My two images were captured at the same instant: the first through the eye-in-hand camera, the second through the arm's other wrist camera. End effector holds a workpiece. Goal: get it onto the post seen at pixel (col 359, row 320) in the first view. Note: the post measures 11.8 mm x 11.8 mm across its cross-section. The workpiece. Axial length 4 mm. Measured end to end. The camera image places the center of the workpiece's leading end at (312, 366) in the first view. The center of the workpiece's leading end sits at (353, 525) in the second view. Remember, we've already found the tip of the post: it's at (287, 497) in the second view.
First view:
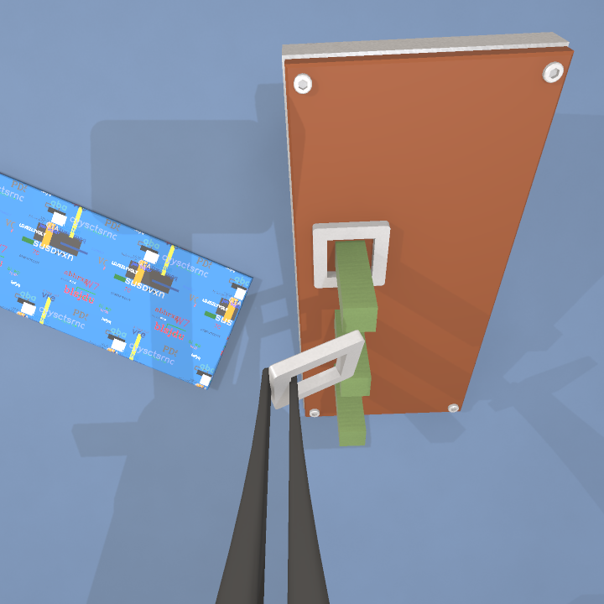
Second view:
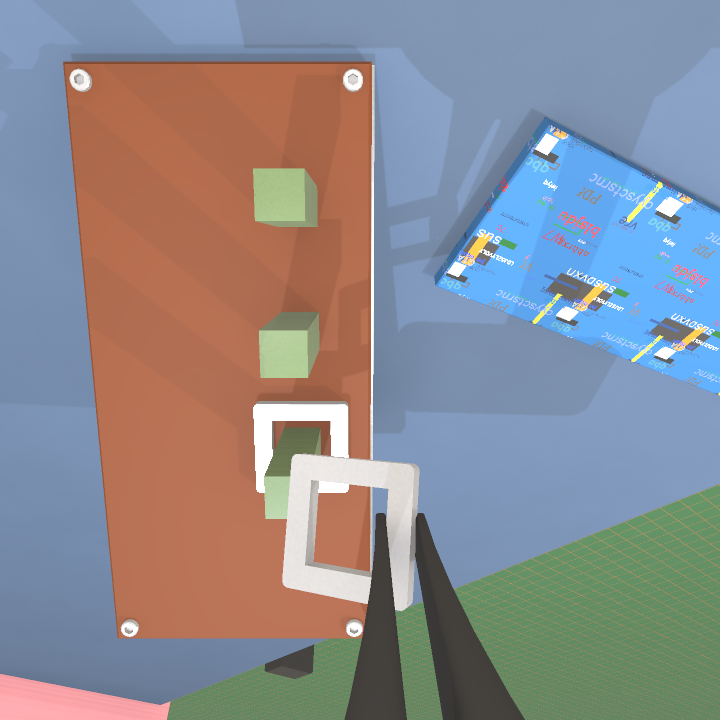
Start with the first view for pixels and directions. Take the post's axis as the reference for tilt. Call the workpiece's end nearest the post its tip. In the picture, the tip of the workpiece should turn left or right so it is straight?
right

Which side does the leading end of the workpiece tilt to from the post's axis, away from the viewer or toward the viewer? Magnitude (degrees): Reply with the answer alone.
21° toward

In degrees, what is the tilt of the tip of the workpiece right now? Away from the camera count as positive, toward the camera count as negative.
-21°

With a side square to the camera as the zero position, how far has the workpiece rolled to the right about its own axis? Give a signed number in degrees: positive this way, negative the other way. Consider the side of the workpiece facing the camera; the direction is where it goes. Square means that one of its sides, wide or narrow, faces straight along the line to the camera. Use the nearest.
13

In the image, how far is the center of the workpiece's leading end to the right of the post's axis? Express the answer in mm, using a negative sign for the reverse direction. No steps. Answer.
-17.3
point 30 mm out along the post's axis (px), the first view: (370, 389)
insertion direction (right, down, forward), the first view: [-0.01, -0.67, 0.74]
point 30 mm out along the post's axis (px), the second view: (269, 560)
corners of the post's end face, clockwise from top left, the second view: (263, 476), (309, 476), (310, 518), (265, 518)
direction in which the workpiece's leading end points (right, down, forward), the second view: [0.40, 0.13, 0.91]
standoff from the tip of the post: 18.4 mm
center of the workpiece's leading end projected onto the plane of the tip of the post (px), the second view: (354, 491)
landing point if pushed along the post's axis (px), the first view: (310, 326)

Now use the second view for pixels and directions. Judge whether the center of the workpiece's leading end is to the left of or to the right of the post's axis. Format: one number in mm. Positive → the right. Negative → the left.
16.7

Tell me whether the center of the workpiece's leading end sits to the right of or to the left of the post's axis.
right
